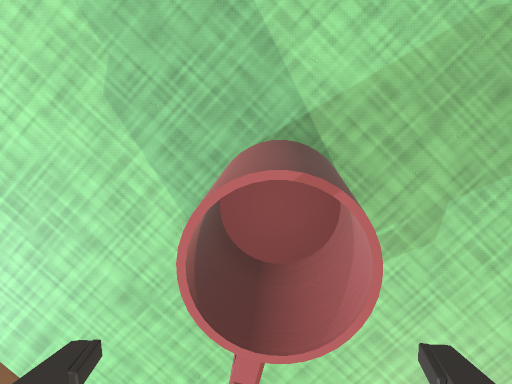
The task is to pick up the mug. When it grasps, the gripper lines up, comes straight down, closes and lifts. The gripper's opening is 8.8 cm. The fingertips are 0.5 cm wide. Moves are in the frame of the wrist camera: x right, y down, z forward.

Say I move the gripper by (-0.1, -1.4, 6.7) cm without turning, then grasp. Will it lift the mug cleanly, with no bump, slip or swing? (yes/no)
no
